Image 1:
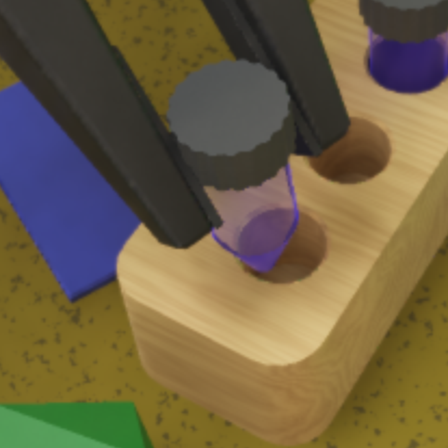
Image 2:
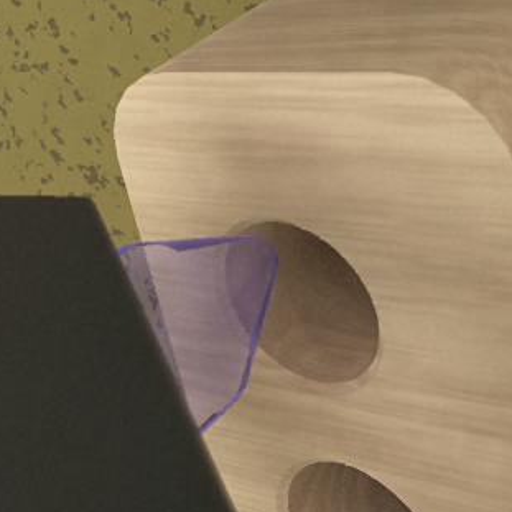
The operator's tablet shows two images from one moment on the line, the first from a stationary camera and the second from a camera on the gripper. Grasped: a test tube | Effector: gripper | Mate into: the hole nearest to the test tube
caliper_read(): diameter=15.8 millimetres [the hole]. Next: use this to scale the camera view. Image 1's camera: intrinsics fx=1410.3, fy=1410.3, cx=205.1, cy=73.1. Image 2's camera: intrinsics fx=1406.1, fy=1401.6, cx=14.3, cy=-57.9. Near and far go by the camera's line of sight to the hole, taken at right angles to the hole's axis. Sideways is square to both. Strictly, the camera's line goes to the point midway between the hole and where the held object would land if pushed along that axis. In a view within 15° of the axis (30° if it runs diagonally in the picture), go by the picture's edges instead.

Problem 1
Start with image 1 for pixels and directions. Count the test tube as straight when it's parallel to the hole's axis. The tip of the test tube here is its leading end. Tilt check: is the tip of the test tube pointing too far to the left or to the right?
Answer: right
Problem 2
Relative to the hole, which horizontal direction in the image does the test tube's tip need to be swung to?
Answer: Left
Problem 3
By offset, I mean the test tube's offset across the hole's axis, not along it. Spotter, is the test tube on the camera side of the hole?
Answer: Yes
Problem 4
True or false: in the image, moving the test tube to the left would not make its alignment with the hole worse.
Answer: False
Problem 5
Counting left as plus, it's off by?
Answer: 3 mm
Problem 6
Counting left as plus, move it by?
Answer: -3 mm
